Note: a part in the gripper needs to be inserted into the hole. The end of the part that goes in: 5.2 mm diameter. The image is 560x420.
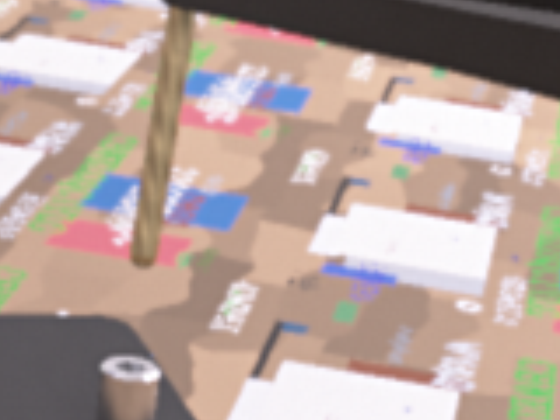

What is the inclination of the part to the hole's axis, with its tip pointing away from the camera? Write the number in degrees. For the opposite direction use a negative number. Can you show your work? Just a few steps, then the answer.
If it were straight, the part would be seen about 71° from end-on
It's seen about 91° from end-on
Its tail end leans 91 - 71 = 20° further from the camera, so its tip points nearer to the camera
Answer: -20
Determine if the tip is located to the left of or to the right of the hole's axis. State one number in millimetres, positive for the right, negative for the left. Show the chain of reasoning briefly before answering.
Tip at [141, 268], hole at [130, 367]
Gap along the axis ≈ 18.9 mm
Pushed straight in, it lands at [130, 367]
Its miss has a component of 0.3 px to the left
Scale that way ≈ 5.56 px/mm
Offset = 0.3 / 5.56 = 0.1 mm
Answer: -0.1
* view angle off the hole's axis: 68°
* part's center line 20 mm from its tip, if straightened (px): [153, 160]
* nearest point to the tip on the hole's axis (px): [141, 268]
